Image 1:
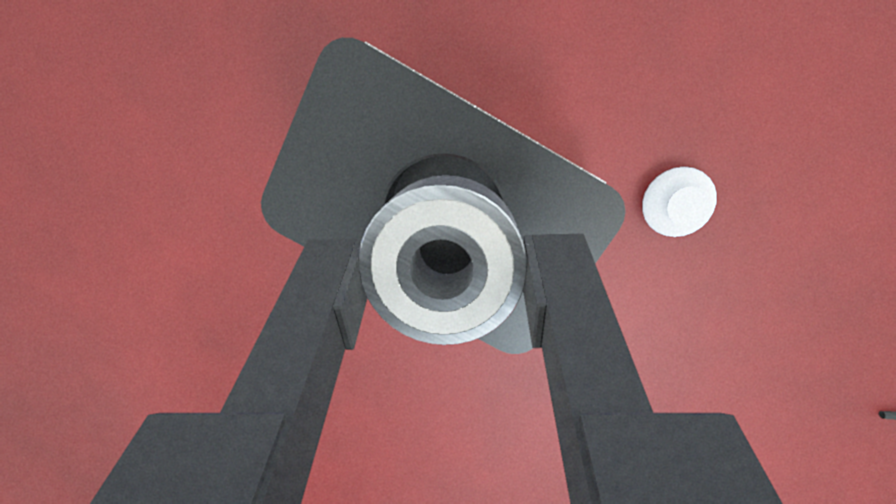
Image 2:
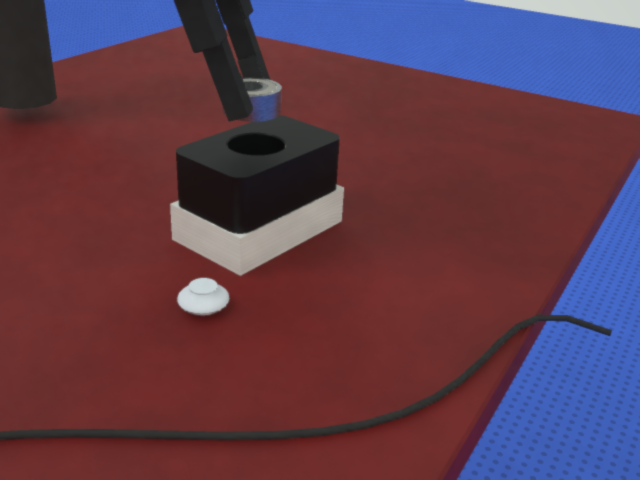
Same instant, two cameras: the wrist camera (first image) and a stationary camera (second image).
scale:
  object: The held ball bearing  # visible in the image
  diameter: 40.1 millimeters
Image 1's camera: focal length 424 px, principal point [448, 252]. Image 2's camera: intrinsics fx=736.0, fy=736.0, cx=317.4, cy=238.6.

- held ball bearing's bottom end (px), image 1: [446, 248]
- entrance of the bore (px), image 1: [443, 219]
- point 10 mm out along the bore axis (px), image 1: [441, 226]
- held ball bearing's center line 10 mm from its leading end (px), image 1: [444, 259]
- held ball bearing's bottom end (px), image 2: [251, 111]
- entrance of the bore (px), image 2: [256, 143]
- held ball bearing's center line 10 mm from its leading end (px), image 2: [251, 97]
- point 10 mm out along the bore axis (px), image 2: [256, 130]
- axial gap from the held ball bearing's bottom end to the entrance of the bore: 24.5 mm
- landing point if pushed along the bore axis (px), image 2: [251, 144]
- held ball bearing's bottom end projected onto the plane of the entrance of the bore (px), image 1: [451, 227]
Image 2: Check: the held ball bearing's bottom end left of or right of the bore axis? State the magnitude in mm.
3.3 mm left
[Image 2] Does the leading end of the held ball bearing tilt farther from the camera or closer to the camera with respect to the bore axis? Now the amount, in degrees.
0°
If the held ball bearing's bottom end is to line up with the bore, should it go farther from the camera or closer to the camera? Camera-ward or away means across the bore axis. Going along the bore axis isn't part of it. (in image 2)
farther
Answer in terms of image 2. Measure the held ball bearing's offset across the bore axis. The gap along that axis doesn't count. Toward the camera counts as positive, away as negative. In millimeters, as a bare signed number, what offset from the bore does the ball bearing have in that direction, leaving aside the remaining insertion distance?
2.0
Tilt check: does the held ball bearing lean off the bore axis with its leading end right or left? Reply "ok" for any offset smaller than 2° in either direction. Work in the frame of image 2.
ok
